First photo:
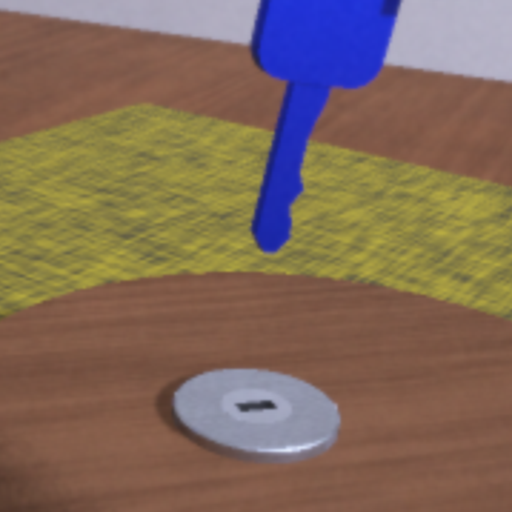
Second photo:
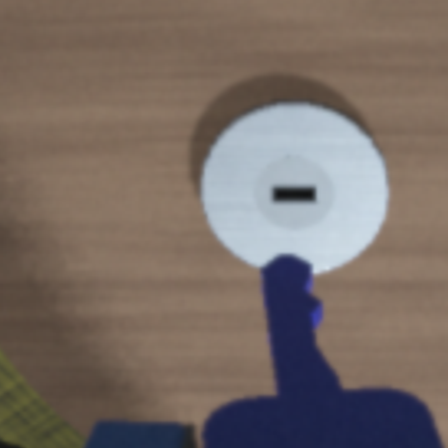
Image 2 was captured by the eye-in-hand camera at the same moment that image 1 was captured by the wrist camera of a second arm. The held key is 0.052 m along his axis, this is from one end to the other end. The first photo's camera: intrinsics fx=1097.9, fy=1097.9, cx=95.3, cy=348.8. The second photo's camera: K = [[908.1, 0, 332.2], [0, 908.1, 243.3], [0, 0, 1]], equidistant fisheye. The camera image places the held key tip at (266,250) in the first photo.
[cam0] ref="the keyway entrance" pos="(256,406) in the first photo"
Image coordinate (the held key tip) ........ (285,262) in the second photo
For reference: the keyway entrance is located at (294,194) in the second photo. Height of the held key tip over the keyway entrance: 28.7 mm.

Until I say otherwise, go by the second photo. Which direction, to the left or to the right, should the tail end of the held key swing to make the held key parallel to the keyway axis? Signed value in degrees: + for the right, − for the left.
-7.8

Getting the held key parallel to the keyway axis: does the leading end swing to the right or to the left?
right

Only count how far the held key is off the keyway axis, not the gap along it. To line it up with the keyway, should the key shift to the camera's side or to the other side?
the other side

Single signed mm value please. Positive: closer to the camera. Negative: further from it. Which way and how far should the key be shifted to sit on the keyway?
-3.7
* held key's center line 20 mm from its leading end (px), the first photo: (295,137)
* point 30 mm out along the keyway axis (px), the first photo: (275,251)
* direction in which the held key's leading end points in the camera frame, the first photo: [-0.18, 0.89, 0.41]
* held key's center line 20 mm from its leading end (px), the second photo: (302,352)
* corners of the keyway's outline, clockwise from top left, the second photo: (270,185), (316,185), (317,202), (271,202)
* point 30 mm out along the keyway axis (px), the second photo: (285,292)
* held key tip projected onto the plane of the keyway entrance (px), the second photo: (294,172)
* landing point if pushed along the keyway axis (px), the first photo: (248,396)

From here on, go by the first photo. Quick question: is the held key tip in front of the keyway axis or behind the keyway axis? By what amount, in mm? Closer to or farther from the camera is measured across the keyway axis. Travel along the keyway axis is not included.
3.3 mm behind

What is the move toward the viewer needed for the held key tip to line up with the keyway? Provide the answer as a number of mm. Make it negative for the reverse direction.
3.3
